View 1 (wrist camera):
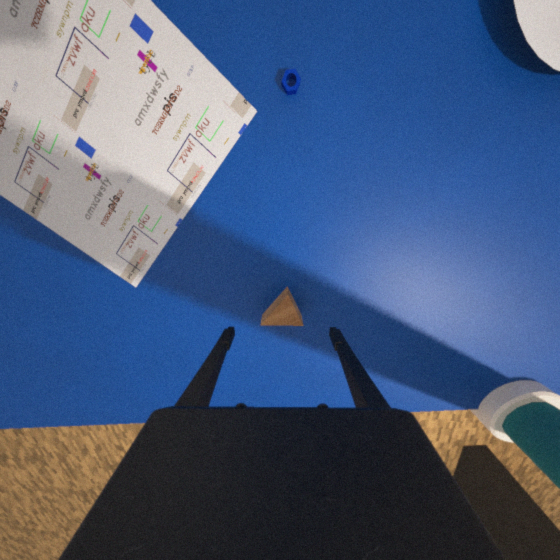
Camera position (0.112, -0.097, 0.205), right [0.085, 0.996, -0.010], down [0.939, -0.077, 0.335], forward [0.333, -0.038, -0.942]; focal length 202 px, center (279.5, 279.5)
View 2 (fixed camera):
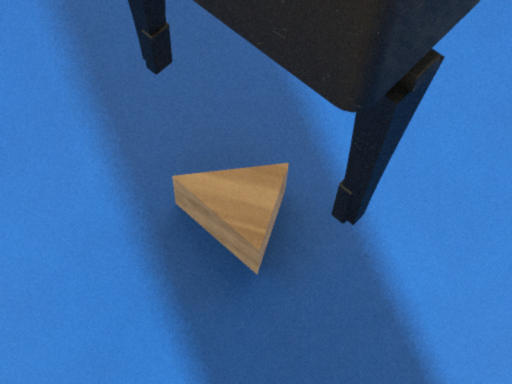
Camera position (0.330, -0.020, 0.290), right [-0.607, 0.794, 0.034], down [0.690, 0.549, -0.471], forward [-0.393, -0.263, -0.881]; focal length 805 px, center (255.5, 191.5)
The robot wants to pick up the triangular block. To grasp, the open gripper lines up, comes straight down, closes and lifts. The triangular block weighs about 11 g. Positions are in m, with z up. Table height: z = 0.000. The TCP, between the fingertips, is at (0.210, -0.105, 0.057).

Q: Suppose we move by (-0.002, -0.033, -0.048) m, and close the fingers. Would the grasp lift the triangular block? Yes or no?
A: No
